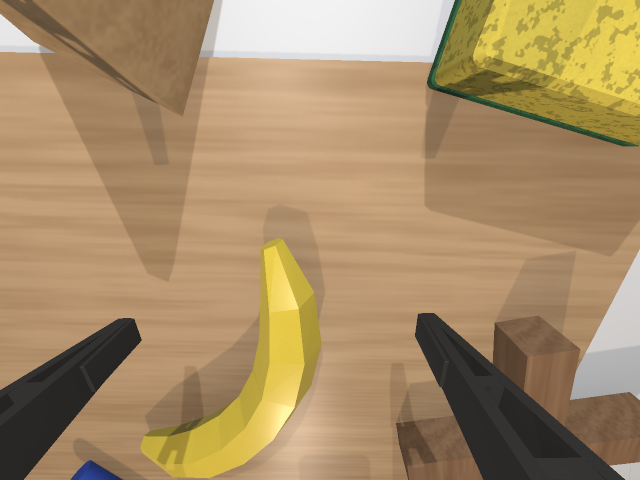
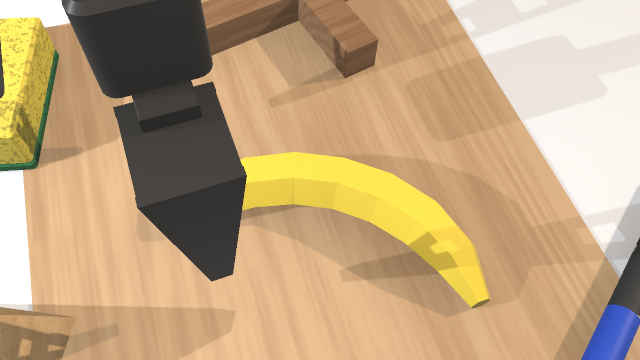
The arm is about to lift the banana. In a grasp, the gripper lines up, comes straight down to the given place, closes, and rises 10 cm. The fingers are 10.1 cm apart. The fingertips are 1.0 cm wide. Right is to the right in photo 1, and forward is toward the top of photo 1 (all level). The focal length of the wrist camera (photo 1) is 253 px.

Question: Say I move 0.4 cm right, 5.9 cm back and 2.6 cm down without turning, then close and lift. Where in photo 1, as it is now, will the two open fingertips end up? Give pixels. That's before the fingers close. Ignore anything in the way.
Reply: (205, 384) and (391, 381)

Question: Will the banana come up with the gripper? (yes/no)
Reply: yes

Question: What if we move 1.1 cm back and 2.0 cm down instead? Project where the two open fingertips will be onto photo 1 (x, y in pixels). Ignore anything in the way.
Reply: (174, 318) and (397, 314)

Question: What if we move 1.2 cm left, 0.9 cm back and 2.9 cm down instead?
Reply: (159, 303) and (367, 299)

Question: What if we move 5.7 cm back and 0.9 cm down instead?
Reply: (182, 411) and (392, 408)

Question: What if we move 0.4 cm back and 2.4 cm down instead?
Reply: (175, 300) and (396, 296)

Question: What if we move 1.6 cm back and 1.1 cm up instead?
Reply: (129, 388) and (420, 384)

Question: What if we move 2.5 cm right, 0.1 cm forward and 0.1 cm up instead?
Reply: (205, 328) and (488, 323)

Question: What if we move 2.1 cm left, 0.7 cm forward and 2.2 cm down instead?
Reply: (119, 280) and (351, 276)
